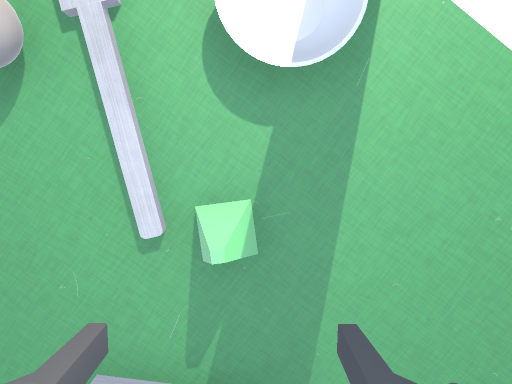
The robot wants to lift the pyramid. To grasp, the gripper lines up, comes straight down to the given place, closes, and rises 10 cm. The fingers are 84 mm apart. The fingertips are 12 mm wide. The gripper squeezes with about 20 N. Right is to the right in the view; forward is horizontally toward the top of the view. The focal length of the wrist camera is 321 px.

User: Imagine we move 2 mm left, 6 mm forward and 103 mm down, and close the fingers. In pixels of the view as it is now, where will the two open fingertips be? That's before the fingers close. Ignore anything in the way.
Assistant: (171, 243) and (294, 244)

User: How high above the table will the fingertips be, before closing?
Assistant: 46 mm

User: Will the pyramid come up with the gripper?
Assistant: Yes

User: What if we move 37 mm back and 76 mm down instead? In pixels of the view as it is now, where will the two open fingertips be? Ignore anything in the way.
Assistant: (166, 324) and (303, 324)
